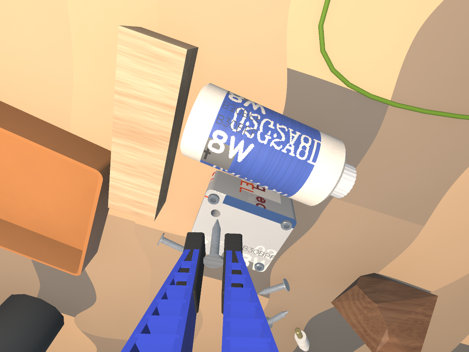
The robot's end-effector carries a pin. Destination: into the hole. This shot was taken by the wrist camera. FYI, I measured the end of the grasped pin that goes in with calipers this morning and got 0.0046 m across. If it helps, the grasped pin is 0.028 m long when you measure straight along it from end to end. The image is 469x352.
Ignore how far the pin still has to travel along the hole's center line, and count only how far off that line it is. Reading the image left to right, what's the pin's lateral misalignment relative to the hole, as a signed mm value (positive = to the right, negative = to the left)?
+2.0 mm
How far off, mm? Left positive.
-2.0 mm
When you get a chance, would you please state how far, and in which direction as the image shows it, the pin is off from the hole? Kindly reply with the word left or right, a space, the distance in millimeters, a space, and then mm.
right 2.0 mm
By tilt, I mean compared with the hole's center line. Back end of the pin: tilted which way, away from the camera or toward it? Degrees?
Away from the camera, 4.9°
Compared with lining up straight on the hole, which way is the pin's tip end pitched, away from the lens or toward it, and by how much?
Toward the lens, 4.9°
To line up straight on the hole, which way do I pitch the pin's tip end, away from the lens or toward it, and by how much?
Away from the lens, 4.9°
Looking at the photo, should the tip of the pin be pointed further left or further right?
It should be pointed further right.
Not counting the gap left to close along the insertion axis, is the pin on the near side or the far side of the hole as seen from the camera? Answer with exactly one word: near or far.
near
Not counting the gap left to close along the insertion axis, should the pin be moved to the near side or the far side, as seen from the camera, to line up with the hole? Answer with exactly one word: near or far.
far
